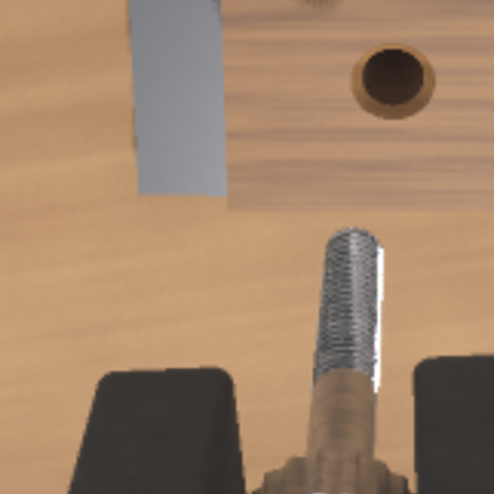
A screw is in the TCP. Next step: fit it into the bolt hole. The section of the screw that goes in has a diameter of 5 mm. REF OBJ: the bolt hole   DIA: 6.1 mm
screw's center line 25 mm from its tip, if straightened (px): [348, 445]
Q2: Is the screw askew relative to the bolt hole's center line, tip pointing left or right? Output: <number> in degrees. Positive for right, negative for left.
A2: +1
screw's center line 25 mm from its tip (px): [340, 459]
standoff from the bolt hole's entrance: 21.7 mm
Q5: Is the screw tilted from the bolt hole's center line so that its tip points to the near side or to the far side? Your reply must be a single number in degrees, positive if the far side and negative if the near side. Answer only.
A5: -3
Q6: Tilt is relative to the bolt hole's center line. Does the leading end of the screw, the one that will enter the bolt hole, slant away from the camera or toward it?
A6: toward
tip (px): [354, 250]
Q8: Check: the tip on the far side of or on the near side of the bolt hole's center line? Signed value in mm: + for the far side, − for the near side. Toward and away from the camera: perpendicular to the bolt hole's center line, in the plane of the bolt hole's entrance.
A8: +5.2
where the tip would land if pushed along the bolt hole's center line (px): [357, 129]
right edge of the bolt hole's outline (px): [424, 82]
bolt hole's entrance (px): [393, 81]
